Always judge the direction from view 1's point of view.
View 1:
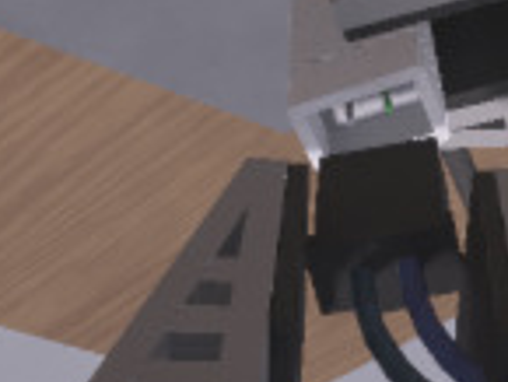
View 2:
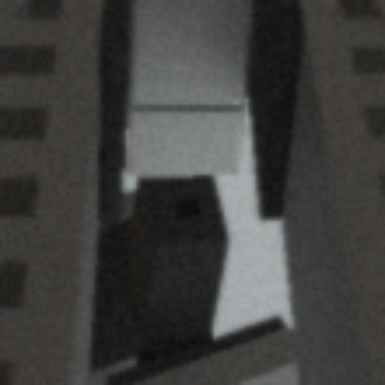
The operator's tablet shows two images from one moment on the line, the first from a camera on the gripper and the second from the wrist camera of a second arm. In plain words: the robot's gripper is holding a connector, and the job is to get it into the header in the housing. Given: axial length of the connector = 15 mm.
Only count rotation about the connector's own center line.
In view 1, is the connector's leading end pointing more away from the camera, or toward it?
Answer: Away
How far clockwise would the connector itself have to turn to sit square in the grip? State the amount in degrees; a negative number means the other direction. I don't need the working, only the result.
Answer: +15
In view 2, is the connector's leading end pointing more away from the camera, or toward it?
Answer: Toward
